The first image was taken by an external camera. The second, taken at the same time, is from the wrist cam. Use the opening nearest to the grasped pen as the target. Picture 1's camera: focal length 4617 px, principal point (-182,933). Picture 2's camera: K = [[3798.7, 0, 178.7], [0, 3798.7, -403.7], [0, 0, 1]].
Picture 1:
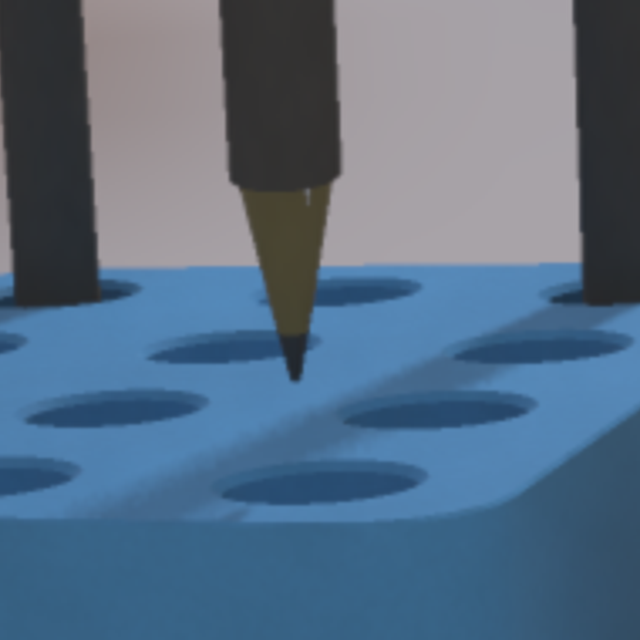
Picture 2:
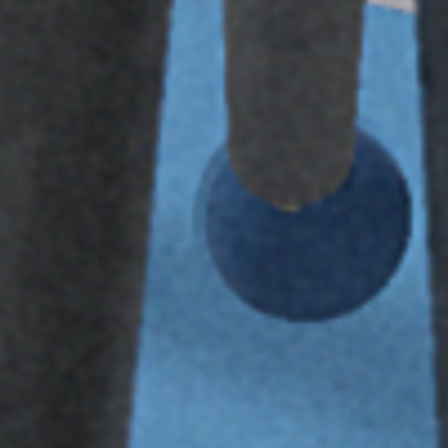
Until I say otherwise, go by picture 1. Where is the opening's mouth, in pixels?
(319,481)
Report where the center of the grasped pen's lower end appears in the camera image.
(295,380)
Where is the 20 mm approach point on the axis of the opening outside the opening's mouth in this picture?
(305,197)
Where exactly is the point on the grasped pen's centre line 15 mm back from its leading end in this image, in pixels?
(285,173)
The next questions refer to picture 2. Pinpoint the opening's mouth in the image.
(306,215)
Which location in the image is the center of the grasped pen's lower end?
(289,207)
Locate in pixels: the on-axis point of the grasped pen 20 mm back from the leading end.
(291,120)
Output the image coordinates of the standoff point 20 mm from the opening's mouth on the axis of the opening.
(253,136)
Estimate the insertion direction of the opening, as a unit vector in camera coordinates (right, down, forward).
[0.19, 0.39, 0.90]
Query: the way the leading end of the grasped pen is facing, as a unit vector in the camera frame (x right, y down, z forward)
[0.02, 0.41, 0.91]
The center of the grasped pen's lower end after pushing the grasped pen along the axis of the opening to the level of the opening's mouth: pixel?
(307,234)
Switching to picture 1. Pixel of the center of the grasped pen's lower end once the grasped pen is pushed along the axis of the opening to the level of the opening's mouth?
(300,482)
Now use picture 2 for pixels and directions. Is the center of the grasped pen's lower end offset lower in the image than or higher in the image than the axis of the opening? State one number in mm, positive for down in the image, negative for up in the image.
1.3
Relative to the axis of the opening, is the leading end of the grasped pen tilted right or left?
left
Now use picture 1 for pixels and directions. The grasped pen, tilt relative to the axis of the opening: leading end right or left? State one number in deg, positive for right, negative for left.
0
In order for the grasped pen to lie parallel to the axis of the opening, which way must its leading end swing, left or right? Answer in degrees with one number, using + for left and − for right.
0
